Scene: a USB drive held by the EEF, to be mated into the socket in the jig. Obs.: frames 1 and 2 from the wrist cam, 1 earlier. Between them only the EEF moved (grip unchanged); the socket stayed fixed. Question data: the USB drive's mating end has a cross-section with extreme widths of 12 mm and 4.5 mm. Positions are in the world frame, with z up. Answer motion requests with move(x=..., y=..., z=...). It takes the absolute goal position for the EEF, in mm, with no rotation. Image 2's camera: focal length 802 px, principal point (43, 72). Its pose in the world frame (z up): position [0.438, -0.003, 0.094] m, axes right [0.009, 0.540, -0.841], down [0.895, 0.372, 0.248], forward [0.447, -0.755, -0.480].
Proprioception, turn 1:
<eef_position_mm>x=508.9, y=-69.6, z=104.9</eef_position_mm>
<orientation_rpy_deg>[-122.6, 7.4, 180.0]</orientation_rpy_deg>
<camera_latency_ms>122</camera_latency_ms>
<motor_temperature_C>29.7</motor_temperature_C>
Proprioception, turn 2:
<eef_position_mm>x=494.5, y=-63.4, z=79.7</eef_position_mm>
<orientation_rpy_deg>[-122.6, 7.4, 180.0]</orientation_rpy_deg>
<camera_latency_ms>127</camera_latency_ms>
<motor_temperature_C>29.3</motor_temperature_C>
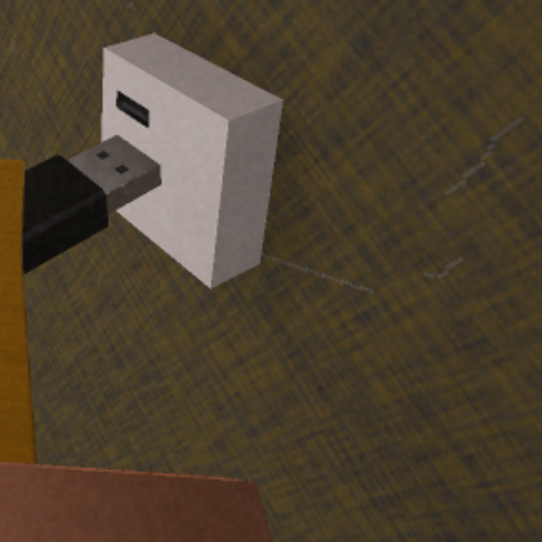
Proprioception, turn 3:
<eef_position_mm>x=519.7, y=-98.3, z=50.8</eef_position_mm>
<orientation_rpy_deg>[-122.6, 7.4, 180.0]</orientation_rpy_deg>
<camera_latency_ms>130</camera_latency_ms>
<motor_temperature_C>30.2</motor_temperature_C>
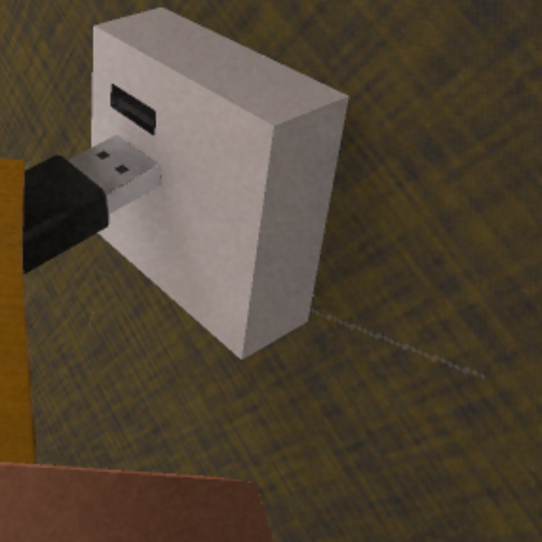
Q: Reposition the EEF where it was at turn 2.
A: move(x=494.5, y=-63.4, z=79.7)
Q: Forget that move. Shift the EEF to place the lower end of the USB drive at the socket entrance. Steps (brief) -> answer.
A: Now at x=519.7, y=-98.3, z=50.8
Move by x=-8.3, y=-3.1, z=-0.4
x: 519.7 - 8.3 = 511.4
y: -98.3 - 3.1 = -101.4
z: 50.8 - 0.4 = 50.4
=> move(x=511.4, y=-101.4, z=50.4)
